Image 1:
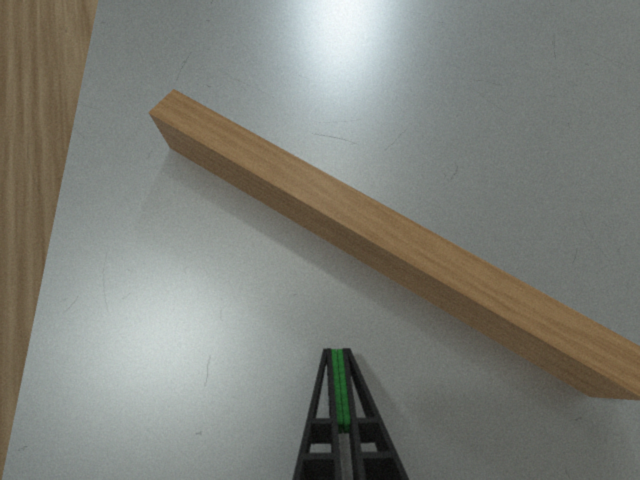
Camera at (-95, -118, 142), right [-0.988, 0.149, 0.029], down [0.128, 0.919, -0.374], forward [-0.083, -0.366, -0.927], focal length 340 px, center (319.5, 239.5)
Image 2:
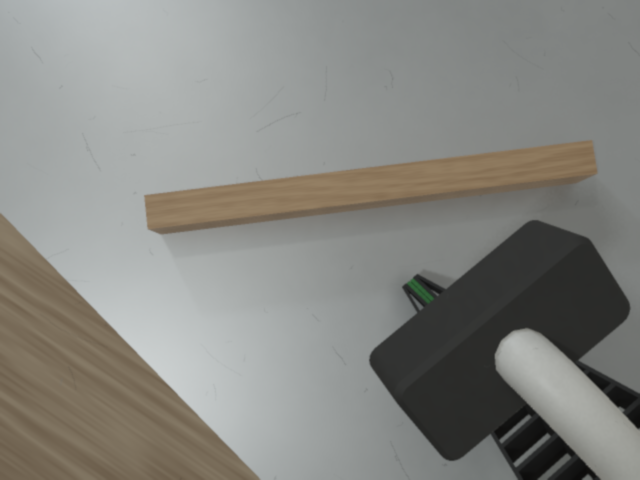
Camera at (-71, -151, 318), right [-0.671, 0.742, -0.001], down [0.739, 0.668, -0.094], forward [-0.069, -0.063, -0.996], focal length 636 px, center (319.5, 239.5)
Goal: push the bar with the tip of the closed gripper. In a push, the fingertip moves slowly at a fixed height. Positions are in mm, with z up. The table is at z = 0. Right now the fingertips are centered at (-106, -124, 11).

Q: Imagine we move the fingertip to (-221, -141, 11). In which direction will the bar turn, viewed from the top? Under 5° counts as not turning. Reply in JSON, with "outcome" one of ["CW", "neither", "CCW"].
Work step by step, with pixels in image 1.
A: The push goes from (336, 353) to (602, 267).
In image 1, it goes mostly right.
The center of mass is at (366, 232).
The push's line passes below the center of mass.
Pushing right, below the center of mass, turns it counterclockwise.
Answer: {"outcome": "CCW"}

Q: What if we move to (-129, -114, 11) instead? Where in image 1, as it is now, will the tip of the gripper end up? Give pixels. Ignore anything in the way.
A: (402, 372)
